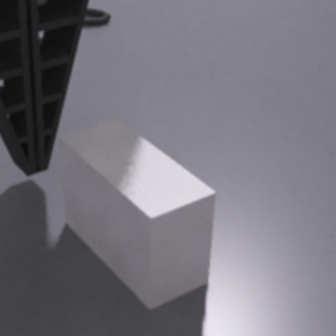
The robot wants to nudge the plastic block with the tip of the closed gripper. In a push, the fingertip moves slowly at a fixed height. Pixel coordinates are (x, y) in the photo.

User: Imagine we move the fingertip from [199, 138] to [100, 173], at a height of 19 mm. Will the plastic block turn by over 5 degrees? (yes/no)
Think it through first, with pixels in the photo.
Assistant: In the photo, it goes mostly left.
The center of mass is at [132, 209].
The push's line passes above the center of mass.
Pushing left, above the center of mass, turns it counterclockwise.
Answer: yes
